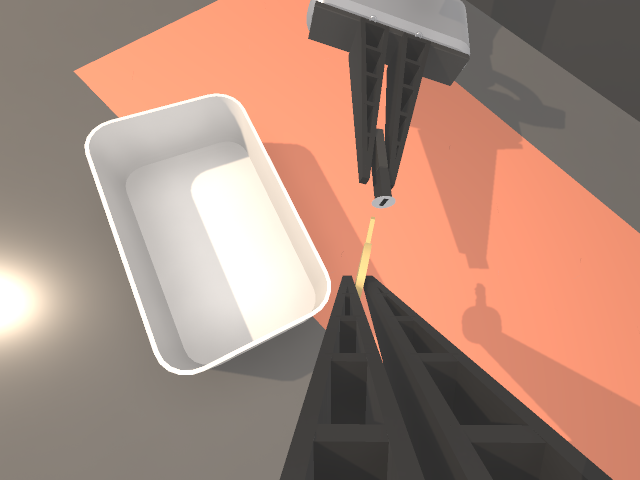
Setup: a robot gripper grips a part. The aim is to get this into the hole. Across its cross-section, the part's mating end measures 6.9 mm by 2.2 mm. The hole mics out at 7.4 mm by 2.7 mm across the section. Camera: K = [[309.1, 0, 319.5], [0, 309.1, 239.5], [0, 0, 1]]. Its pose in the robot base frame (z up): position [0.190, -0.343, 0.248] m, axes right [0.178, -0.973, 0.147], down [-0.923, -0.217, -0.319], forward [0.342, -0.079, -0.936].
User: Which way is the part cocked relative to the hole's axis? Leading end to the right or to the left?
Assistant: right
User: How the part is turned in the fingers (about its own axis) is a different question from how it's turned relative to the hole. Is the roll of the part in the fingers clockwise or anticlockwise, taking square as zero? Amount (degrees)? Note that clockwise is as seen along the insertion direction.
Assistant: Hard to tell from this view: probably between 15.0° clockwise and 20.0° anticlockwise. A closer look or another angle would help.
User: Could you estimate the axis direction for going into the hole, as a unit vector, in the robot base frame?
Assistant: [0.98, 0.18, -0.09]
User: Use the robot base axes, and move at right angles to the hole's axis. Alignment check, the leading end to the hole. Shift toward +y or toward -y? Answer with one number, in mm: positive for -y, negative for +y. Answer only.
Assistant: 8.2
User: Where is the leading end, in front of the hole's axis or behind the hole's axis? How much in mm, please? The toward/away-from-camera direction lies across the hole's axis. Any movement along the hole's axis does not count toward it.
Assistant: in front, 6.7 mm
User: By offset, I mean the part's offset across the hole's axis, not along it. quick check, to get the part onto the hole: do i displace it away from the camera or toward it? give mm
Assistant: away from the camera, 6.7 mm
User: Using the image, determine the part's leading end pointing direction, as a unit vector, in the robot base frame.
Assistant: [0.99, -0.10, -0.13]
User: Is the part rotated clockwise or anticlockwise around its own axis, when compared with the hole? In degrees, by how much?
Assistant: Hard to tell from this view: probably between 1.0° clockwise and 33.0° anticlockwise. A closer look or another angle would help.
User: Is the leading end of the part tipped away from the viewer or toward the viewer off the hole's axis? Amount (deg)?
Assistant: away, 8.3°
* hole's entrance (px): [383, 202]
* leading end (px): [372, 217]
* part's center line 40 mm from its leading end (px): [357, 290]
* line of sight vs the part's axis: 56.0°
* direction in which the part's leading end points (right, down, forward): [0.25, -0.85, 0.46]
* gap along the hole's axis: 12.1 mm
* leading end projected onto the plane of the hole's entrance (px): [370, 197]
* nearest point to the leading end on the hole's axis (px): [385, 222]
